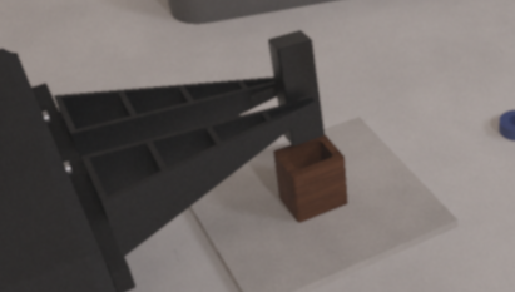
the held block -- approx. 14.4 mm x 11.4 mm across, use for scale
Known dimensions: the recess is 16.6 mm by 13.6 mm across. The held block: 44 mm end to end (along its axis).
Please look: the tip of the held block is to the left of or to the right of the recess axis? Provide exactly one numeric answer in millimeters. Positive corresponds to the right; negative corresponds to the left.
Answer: -1.2
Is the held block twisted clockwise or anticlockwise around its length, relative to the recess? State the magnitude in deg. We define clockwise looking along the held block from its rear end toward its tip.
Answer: clockwise, 1°
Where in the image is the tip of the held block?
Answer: (304, 135)
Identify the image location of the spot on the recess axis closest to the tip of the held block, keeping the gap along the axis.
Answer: (307, 141)
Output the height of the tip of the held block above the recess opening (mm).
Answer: 6.9 mm
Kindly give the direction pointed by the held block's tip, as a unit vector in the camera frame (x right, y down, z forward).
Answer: [0.04, 0.87, 0.49]
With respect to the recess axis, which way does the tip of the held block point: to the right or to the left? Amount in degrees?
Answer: right, 2°
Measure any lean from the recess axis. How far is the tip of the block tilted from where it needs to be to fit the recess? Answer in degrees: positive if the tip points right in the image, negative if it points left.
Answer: +2°
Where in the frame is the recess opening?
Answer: (308, 154)
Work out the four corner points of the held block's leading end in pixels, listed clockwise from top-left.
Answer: (283, 135), (313, 124), (324, 135), (293, 146)
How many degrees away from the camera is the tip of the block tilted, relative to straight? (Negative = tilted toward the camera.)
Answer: -5°
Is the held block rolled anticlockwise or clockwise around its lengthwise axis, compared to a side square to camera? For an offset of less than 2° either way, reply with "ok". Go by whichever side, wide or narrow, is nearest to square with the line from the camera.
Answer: anticlockwise
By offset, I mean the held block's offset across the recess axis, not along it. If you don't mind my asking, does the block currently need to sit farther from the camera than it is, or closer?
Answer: closer
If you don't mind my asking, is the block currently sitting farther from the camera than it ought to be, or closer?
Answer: farther
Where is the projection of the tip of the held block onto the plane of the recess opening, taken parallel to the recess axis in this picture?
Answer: (305, 148)
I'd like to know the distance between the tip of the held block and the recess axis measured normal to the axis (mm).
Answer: 4.2 mm
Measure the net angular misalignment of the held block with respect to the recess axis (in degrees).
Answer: 5°
